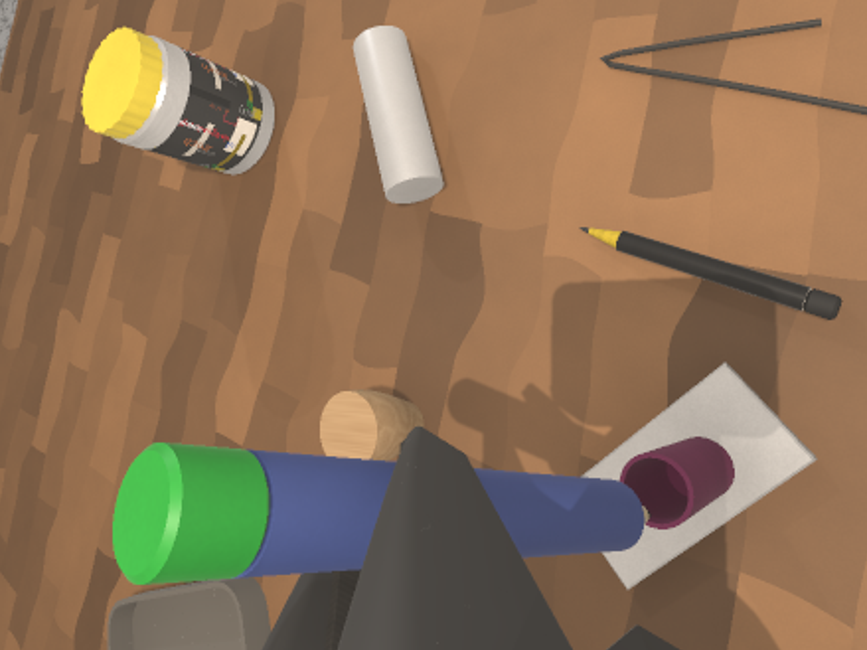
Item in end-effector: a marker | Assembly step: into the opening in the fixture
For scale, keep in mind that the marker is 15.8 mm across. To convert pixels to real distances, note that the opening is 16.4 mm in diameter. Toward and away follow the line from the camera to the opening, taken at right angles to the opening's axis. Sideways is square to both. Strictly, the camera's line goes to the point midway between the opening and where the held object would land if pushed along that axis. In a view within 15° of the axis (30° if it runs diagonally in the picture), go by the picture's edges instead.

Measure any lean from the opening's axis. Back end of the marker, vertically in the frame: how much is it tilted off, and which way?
11°, up
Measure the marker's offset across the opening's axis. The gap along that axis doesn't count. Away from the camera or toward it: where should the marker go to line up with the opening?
Toward it
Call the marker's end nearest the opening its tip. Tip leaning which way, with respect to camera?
Toward the camera.
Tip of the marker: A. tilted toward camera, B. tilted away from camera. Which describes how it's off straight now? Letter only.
A
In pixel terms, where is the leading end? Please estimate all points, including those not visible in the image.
x=647, y=514
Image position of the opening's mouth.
x=655, y=490
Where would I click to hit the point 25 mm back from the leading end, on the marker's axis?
x=601, y=514
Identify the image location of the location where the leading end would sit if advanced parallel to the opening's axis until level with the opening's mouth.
x=650, y=513
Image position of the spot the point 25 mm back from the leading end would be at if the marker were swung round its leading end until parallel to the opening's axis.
x=615, y=533
